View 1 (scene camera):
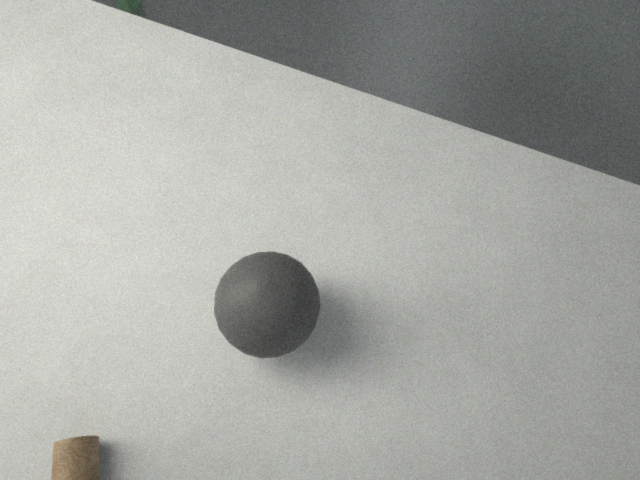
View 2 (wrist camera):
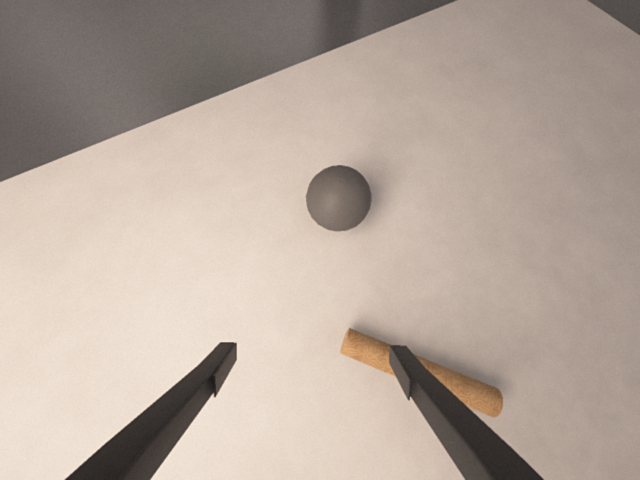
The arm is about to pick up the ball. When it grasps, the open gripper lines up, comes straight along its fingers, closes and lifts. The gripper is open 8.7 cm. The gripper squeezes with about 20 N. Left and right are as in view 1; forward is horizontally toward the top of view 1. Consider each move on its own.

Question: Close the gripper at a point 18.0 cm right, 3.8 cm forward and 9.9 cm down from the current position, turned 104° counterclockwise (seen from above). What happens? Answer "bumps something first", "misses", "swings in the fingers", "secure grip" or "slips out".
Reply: misses

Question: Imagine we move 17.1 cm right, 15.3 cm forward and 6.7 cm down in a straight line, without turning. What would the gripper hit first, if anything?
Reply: Nothing

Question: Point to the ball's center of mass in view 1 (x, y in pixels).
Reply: [267, 303]

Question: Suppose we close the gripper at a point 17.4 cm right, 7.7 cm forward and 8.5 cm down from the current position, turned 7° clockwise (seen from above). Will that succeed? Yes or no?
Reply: No

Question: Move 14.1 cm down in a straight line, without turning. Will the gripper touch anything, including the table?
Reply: Yes.

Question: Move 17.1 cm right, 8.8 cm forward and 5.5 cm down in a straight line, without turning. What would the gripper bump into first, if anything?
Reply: Nothing

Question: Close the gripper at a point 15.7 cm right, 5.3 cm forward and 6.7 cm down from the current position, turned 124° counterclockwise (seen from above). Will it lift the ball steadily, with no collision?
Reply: No

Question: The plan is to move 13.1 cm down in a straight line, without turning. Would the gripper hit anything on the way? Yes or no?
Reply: Yes

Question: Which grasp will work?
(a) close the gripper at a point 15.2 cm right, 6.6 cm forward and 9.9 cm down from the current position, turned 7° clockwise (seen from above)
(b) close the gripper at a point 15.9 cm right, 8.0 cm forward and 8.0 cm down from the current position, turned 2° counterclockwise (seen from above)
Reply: (a)

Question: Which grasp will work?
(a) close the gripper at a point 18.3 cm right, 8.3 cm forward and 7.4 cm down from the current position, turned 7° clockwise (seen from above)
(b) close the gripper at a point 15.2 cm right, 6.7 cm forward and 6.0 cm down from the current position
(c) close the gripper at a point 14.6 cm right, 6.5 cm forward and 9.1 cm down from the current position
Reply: (c)

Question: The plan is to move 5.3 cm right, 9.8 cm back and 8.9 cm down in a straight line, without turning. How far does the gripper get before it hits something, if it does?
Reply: All the way
